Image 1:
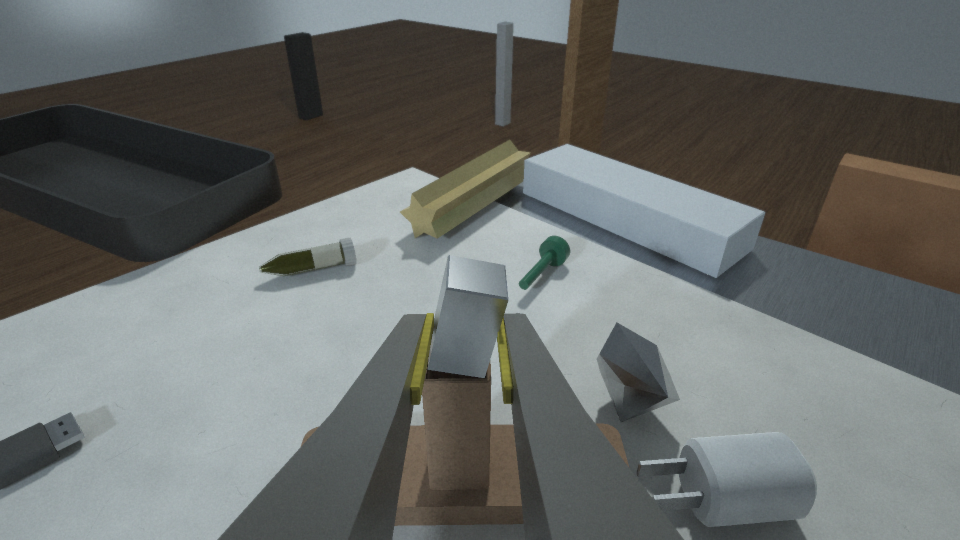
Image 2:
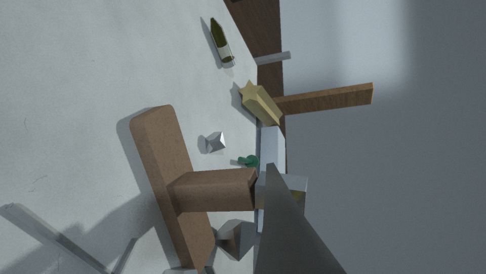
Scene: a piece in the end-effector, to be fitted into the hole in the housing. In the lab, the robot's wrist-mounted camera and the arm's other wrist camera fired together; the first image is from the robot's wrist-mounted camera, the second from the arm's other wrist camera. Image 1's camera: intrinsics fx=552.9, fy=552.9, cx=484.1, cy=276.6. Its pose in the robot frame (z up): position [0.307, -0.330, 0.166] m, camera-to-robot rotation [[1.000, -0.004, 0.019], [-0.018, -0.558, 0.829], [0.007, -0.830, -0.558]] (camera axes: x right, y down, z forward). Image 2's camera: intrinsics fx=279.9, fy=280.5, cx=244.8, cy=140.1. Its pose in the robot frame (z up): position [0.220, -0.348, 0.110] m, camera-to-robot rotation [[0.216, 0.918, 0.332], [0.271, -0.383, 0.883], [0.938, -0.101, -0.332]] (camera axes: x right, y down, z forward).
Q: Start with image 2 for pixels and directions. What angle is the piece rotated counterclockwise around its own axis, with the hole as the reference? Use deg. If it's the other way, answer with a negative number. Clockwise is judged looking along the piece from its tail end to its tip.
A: 0

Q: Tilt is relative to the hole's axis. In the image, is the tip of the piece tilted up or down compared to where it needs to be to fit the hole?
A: up

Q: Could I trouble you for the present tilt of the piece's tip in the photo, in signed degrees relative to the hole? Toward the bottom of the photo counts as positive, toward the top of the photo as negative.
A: -11°

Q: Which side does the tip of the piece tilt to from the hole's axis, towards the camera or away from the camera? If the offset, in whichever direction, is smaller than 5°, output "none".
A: Towards

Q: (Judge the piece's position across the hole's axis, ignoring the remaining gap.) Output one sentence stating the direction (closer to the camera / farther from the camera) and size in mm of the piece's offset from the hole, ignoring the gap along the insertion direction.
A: The piece is 0.8 mm closer to the camera.

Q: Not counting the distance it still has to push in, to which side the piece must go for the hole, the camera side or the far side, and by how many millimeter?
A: To the far side, 0.8 mm.
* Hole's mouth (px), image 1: (456, 357)
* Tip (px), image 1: (456, 355)
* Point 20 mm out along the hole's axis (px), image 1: (455, 302)
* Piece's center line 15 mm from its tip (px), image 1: (467, 314)
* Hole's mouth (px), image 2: (254, 188)
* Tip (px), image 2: (257, 188)
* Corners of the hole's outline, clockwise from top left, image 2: (255, 169), (260, 192), (254, 208), (248, 183)
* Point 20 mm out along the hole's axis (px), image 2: (288, 186)
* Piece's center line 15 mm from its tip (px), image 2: (282, 192)
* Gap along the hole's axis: 1.7 mm
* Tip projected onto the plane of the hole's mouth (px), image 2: (254, 189)
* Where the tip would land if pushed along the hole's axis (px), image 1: (456, 360)
